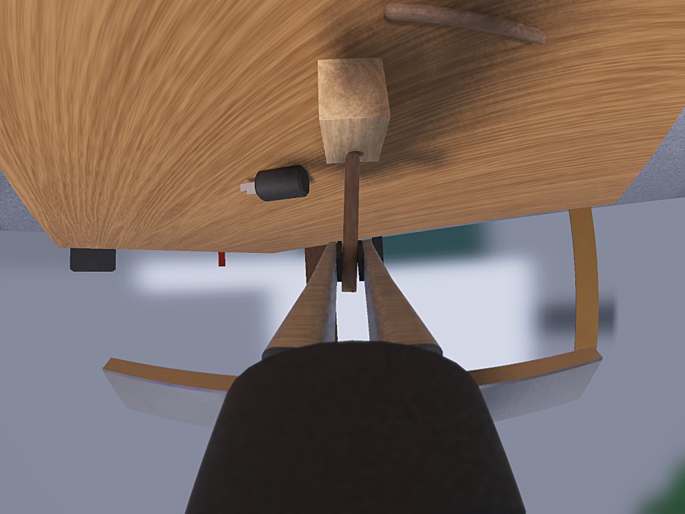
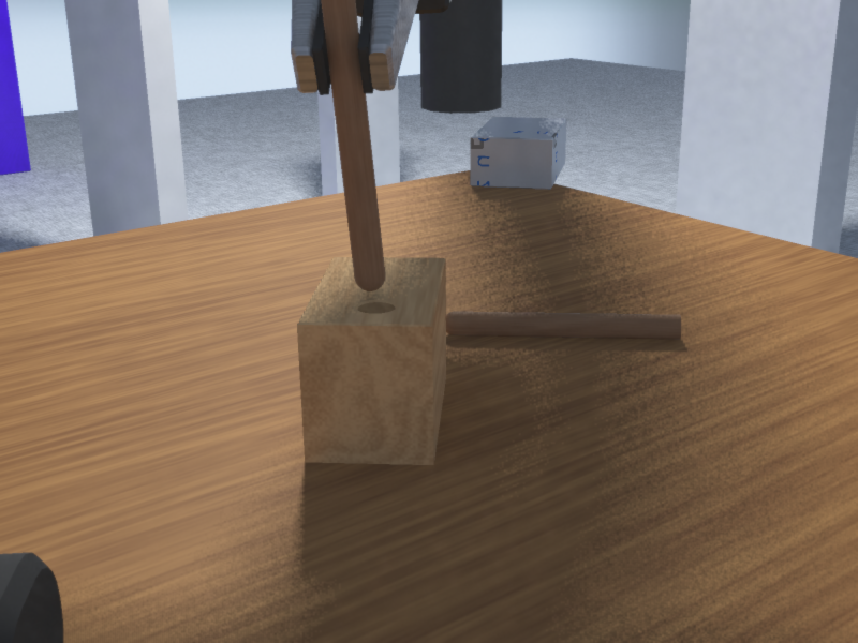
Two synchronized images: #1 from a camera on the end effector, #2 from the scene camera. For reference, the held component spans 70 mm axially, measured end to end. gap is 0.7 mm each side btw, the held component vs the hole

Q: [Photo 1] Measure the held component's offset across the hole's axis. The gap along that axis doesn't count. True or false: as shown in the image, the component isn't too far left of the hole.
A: False
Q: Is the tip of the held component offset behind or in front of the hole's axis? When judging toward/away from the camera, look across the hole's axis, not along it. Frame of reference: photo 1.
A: in front
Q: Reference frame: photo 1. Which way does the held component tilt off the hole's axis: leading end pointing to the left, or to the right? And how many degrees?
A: 4.6° right
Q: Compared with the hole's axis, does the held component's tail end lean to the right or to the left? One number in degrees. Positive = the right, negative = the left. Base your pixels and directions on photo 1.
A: -4.6
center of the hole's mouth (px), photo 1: (355,154)
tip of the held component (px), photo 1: (352,152)
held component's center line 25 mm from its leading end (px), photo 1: (351,199)
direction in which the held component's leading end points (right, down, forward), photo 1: [0.03, -1.00, 0.08]
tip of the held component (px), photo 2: (371,290)
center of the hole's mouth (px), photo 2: (376,306)
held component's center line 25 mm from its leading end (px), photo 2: (359,184)
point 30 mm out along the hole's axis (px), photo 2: (372,176)
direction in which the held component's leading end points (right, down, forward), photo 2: [0.09, 0.94, 0.33]
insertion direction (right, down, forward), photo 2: [0.01, 0.94, 0.34]
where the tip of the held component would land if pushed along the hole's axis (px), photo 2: (371,297)
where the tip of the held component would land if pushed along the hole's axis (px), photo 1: (352,149)
